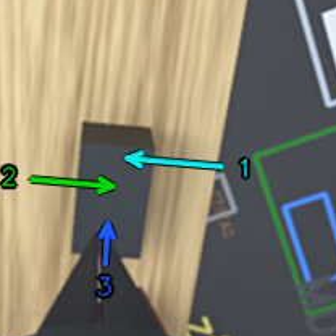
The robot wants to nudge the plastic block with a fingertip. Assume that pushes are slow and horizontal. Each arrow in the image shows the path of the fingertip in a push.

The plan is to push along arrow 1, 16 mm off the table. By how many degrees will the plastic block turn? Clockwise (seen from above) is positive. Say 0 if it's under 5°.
-21
